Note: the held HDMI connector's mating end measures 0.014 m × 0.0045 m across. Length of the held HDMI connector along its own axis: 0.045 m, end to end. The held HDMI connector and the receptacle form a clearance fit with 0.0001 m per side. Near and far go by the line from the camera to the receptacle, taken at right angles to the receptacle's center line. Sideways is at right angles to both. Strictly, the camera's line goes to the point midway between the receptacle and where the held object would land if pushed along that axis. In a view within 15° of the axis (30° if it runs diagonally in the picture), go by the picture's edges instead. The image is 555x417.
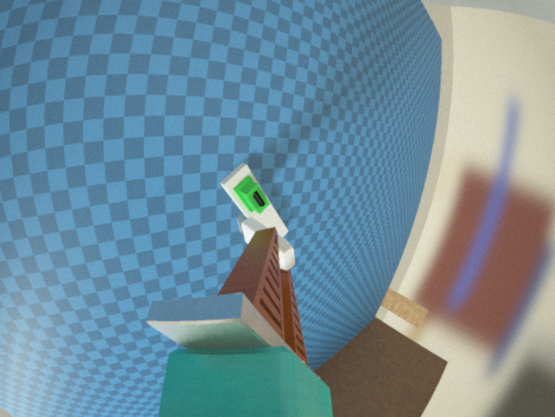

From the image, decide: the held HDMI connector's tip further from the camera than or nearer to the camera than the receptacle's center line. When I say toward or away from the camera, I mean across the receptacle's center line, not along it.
nearer

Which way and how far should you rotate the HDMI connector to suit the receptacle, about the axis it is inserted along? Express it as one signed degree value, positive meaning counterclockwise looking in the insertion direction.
+21°

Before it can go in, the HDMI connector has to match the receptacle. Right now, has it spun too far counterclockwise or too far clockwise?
clockwise

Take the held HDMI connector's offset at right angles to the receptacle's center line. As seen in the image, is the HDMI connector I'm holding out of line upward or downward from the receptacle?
downward

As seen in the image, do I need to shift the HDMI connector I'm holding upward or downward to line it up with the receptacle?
upward

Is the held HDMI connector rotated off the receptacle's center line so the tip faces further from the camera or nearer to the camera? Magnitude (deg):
nearer, 2 deg

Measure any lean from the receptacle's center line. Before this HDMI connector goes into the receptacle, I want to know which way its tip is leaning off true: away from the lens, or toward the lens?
Toward the lens
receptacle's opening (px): (258, 199)
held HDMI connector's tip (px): (241, 224)
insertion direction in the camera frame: [-0.62, -0.34, 0.70]
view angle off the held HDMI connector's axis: 42 deg
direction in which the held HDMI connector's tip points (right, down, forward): [-0.65, -0.35, 0.68]
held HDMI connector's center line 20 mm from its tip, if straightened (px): (258, 237)
